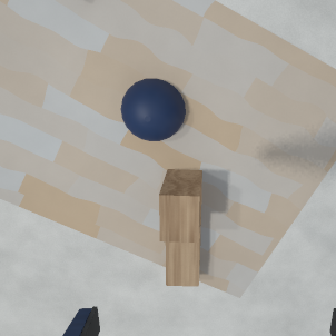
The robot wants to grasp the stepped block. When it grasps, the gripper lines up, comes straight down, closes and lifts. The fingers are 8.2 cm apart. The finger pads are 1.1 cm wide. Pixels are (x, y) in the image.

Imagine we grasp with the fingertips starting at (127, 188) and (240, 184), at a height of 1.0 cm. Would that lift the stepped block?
Yes
